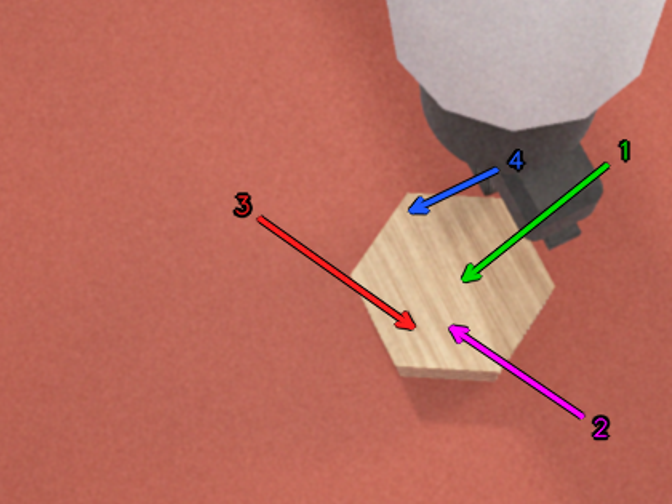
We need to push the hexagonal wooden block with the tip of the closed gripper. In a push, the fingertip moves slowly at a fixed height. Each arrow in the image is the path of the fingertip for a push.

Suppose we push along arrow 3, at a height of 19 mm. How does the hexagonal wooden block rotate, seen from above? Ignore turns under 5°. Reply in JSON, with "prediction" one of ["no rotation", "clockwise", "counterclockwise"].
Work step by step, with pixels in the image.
The push goes from (260, 218) to (411, 326).
In the image, it goes mostly right.
The center of mass is at (452, 290).
The push's line passes below the center of mass.
Pushing right, below the center of mass, turns it counterclockwise.
Answer: {"prediction": "counterclockwise"}
